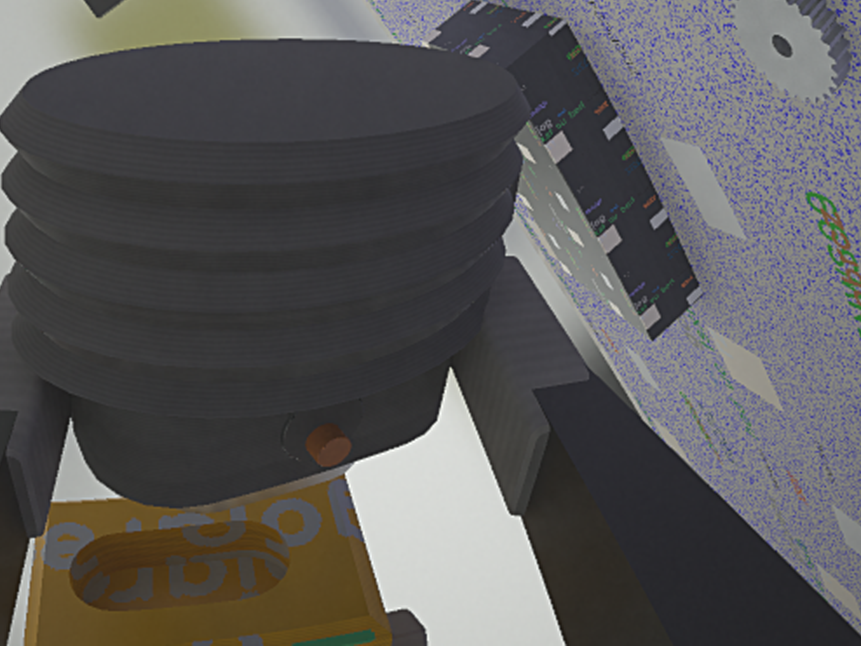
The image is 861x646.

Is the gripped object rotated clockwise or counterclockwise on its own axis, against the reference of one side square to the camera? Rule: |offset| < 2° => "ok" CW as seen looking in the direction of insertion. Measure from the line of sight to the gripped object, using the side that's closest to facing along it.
counterclockwise
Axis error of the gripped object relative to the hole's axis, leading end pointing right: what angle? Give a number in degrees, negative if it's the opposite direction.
-9
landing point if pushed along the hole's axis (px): [263, 525]
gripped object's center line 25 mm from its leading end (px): [272, 305]
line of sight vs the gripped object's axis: 46°
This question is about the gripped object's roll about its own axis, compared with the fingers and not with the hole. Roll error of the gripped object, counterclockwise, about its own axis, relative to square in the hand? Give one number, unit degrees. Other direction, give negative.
23
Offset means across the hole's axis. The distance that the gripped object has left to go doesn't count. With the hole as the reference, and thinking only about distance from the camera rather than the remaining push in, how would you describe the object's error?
Further from the camera than the target
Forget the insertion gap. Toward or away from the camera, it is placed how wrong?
Too far away from the camera
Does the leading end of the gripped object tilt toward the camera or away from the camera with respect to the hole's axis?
toward
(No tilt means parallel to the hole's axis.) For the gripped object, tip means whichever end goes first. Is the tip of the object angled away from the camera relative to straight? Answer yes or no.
no
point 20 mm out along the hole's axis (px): [155, 474]
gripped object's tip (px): [256, 464]
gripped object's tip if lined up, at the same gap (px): [163, 506]
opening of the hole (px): [178, 565]
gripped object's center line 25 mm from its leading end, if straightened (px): [238, 316]
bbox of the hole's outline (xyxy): [69, 520, 290, 611]
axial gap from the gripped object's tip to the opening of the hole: 13.6 mm
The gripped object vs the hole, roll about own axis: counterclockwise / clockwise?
counterclockwise
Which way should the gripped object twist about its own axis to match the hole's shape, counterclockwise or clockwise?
clockwise
